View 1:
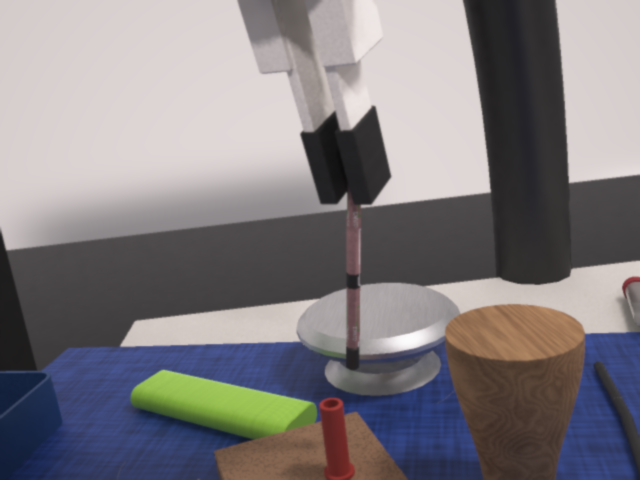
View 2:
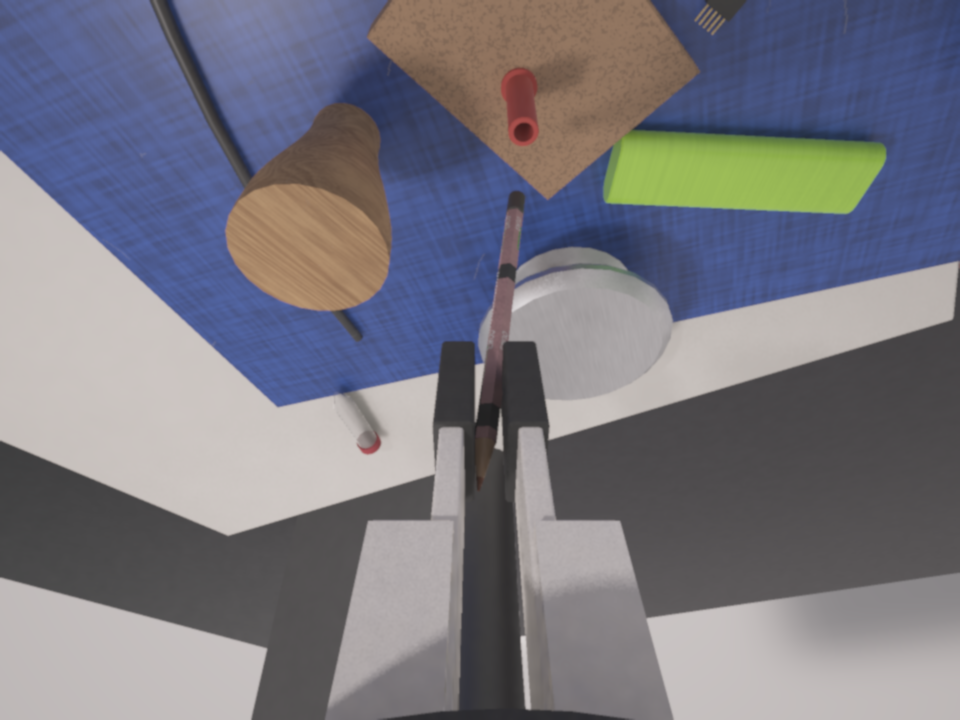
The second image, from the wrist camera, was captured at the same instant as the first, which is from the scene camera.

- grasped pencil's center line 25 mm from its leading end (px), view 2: (512, 233)
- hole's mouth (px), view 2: (523, 132)
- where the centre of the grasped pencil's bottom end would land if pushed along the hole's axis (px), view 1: (354, 382)
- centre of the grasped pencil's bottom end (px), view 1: (352, 367)
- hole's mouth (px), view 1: (330, 403)

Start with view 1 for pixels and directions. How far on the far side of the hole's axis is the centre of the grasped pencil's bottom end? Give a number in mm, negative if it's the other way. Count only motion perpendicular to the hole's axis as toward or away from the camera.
19

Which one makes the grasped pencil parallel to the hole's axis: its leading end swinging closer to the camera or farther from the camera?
closer

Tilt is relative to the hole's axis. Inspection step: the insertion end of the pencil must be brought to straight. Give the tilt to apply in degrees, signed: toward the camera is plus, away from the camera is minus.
3°
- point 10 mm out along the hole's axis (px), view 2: (525, 145)

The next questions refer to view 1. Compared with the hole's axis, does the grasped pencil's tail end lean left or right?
right

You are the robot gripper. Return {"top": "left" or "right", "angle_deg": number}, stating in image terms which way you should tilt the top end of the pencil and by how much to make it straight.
{"top": "left", "angle_deg": 6}
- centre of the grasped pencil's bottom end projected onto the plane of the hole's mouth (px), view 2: (516, 185)
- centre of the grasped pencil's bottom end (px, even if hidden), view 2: (517, 196)
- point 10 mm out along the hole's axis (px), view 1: (328, 385)
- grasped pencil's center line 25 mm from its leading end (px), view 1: (353, 324)
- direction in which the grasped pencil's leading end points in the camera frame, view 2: [0.12, -0.76, 0.64]
